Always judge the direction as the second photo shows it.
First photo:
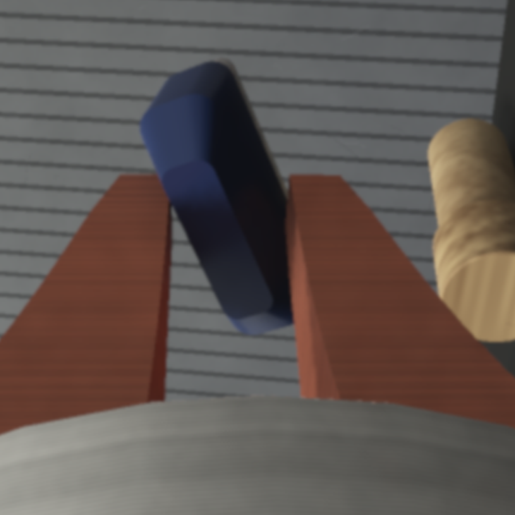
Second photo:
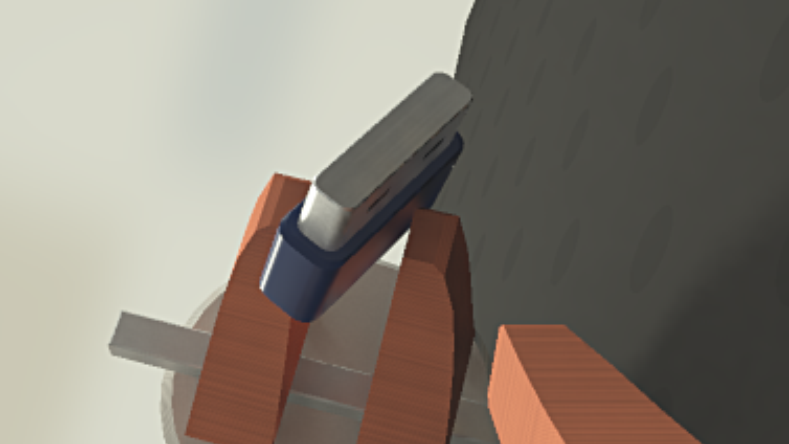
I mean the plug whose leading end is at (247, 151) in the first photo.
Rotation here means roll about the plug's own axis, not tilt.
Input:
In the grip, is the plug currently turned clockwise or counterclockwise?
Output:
clockwise
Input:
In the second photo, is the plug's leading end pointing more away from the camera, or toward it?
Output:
toward
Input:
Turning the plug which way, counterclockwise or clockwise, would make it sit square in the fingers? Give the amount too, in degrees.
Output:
24° counterclockwise
